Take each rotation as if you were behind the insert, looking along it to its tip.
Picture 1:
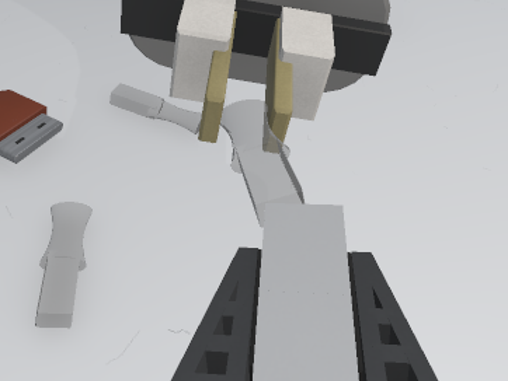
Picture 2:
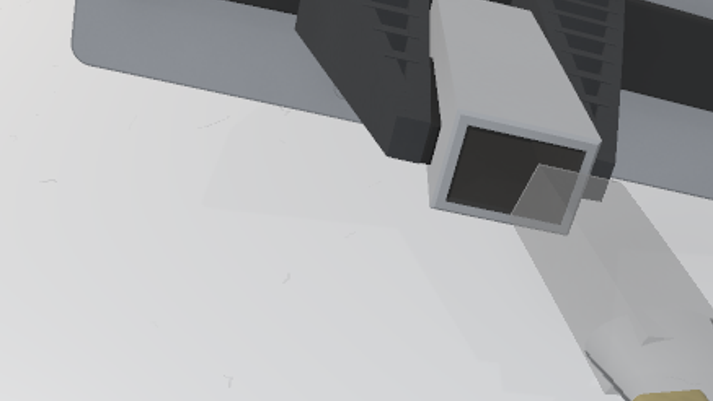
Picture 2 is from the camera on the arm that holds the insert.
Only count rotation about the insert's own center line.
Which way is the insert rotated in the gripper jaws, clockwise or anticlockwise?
Clockwise
